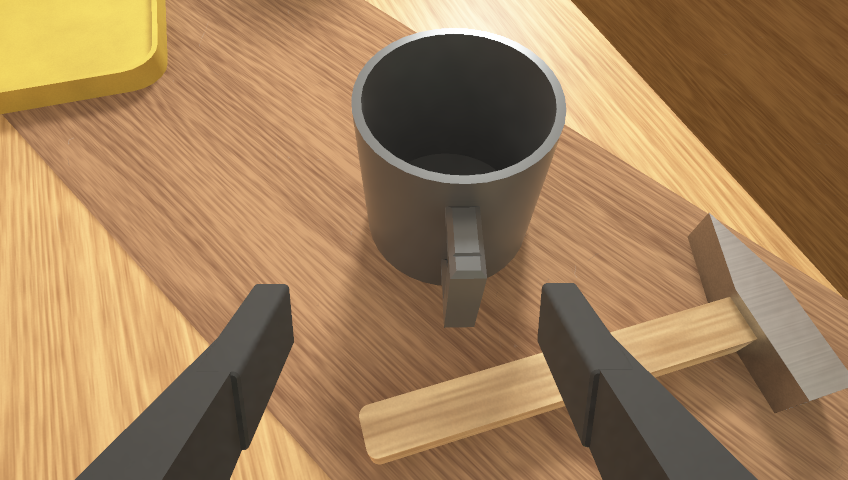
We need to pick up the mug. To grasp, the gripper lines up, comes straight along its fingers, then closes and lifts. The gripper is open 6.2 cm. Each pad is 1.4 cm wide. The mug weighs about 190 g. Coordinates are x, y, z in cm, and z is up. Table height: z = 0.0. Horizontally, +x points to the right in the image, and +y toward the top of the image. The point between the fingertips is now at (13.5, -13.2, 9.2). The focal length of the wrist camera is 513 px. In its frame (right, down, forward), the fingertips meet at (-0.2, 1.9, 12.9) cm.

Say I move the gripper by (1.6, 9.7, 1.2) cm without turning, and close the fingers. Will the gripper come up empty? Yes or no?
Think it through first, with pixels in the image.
Open fingertips: (372, 24) and (561, 24)
Their height above the table: 10.4 cm
Way in: clear.
Between the pads: nothing. They close 3.0 cm to the side of it.
Answer: Yes
